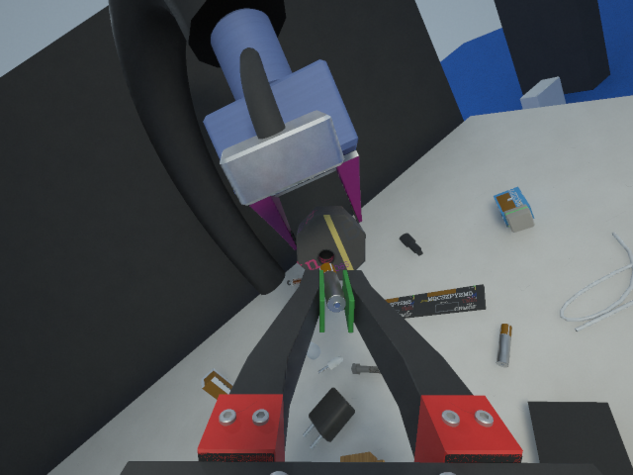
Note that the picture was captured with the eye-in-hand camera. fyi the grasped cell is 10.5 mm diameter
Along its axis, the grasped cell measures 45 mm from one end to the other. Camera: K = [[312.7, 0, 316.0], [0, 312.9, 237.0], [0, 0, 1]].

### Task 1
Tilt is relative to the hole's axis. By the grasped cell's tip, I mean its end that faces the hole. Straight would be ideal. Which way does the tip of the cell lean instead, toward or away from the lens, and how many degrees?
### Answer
Toward the lens, 3°
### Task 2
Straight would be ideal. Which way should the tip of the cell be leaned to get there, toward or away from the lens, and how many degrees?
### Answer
Away from the lens, 3°
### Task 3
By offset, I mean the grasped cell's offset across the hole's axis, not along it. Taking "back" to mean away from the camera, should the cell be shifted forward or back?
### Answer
forward
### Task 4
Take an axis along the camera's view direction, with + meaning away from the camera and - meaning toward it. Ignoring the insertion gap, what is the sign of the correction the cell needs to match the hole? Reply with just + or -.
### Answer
-
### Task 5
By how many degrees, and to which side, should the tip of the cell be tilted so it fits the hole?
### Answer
5° to the right
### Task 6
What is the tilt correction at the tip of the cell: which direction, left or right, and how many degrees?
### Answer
Right, 5°
